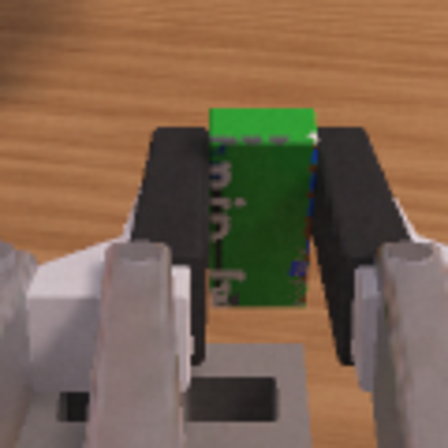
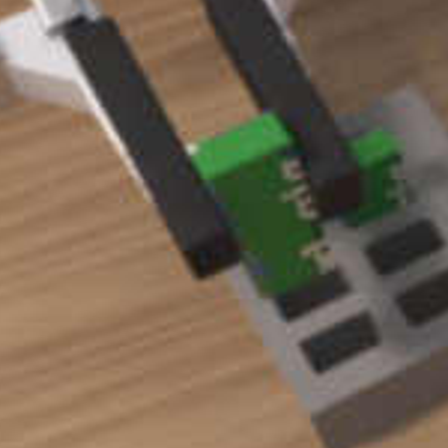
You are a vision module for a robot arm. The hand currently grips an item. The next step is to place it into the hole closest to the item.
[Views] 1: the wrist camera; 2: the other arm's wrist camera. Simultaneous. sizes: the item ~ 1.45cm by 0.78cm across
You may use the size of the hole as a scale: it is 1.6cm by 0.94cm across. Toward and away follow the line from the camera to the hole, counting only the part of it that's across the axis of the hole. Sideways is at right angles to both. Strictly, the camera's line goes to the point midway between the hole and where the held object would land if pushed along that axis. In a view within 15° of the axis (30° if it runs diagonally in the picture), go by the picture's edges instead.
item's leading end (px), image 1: [257, 290]
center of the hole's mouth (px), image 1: [230, 398]
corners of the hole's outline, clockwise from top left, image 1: [184, 376], [276, 376], [279, 422], [182, 422]
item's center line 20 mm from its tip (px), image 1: [260, 191]
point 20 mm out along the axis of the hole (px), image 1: [231, 318]
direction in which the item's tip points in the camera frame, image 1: [0.00, 0.81, 0.59]
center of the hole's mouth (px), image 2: [342, 341]
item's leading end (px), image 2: [291, 269]
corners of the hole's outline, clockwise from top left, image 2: [296, 342], [368, 307], [389, 340], [316, 376]
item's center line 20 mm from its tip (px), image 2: [260, 194]
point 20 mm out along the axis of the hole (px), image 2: [319, 279]
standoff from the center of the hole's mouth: 26.1 mm
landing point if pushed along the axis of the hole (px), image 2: [325, 351]
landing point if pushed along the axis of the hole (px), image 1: [254, 397]
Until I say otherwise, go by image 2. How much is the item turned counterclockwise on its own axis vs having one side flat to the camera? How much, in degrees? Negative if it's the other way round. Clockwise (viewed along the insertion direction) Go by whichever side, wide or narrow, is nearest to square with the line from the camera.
7
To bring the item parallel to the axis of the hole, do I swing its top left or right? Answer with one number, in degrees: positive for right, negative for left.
0
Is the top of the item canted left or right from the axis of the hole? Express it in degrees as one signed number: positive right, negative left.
0
